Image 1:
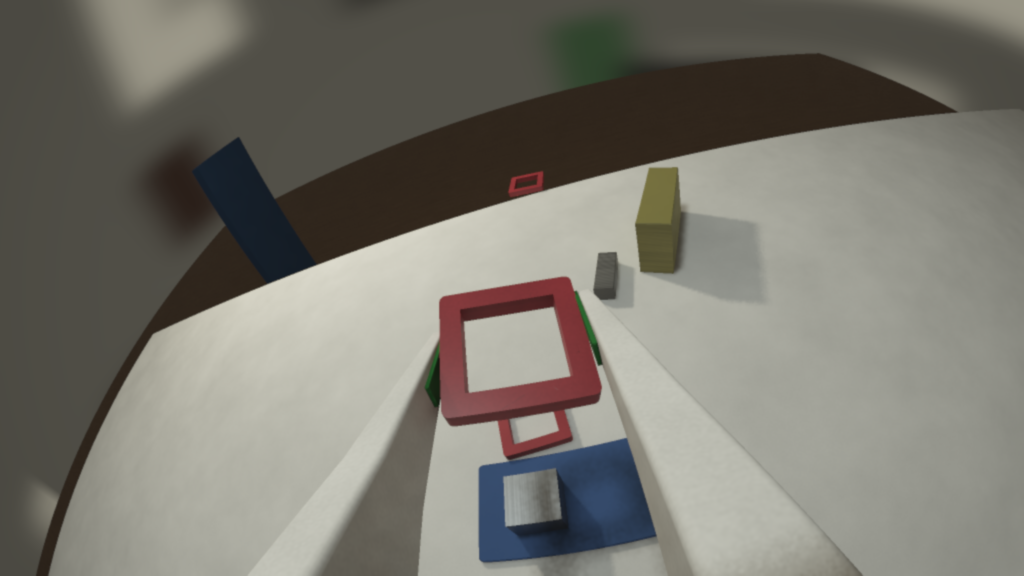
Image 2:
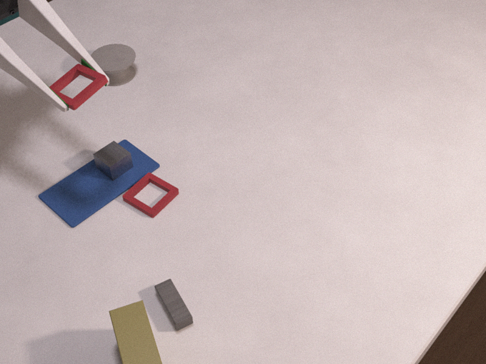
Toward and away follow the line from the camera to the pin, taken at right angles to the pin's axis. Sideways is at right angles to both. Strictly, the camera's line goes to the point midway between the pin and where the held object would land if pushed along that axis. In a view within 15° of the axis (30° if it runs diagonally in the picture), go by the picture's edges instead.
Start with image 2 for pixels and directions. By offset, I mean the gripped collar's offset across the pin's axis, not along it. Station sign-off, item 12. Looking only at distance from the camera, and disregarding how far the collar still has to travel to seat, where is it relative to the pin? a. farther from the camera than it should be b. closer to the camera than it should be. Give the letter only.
b
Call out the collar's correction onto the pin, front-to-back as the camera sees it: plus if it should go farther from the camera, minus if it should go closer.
+14.6 mm
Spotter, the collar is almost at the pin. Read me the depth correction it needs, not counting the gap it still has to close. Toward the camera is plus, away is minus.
-14.6 mm
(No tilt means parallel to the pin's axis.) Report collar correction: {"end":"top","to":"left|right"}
{"end":"top","to":"right"}
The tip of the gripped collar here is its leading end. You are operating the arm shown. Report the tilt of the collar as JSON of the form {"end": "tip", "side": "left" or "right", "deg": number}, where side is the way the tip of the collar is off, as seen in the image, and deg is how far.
{"end": "tip", "side": "right", "deg": 13}
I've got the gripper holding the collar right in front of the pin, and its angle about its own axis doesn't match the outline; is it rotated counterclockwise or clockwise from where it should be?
It's rotated 3° counterclockwise from where it should be.
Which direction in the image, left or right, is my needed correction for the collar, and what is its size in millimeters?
Right, 13.7 mm
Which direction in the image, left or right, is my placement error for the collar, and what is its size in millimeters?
Left, 13.7 mm
